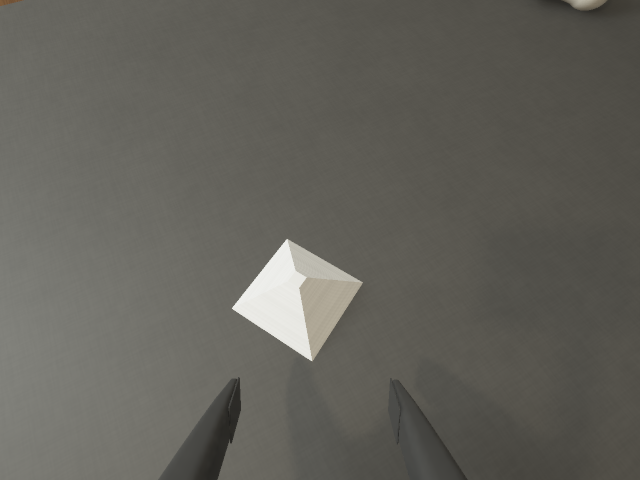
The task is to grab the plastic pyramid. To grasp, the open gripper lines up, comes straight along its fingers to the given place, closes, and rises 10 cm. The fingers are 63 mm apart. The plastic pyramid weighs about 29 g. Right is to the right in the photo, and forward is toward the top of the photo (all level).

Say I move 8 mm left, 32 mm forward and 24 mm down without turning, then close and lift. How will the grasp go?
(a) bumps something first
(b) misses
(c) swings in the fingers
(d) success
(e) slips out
b

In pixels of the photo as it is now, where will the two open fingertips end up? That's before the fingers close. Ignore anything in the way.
(237, 336) and (360, 337)

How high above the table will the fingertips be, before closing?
31 mm
